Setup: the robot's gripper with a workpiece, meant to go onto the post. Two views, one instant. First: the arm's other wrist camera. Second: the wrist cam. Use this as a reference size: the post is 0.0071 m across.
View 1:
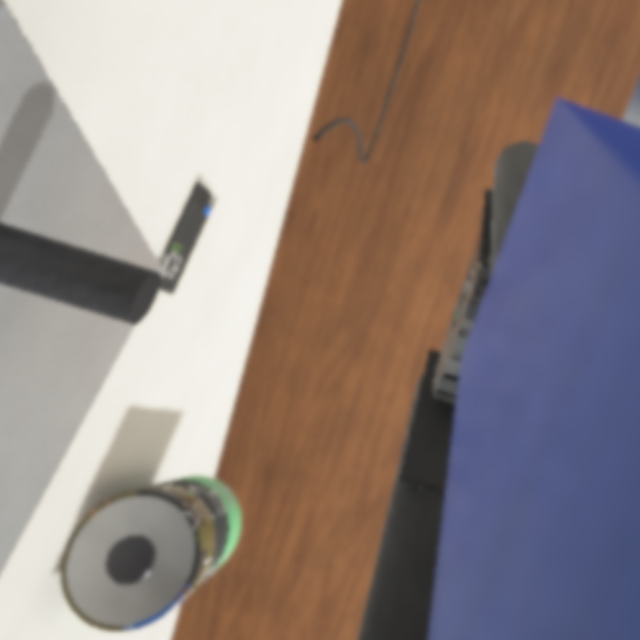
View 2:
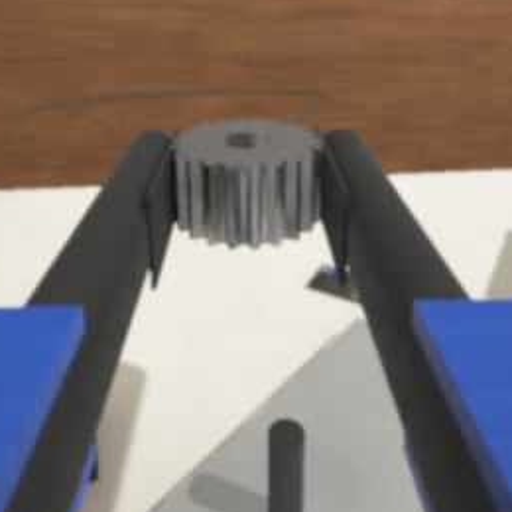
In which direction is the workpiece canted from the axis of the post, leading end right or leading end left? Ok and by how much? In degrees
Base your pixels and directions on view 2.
0°
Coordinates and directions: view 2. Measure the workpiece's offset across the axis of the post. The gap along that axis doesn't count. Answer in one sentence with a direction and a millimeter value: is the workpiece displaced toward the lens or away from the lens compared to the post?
It is displaced 14 mm away from the lens.
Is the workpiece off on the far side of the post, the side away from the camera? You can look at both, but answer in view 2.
Yes
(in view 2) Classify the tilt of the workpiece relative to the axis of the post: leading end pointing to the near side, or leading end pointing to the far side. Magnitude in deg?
far side, 1°
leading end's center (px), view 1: (462, 300)
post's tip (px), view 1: (146, 298)
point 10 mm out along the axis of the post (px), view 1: (224, 322)
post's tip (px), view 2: (286, 433)
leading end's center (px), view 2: (247, 211)
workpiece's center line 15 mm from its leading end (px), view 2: (246, 140)
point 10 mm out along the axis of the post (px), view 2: (286, 389)
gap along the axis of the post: 0.039 m
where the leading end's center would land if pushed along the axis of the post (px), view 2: (248, 377)
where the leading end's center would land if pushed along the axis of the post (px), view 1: (206, 217)
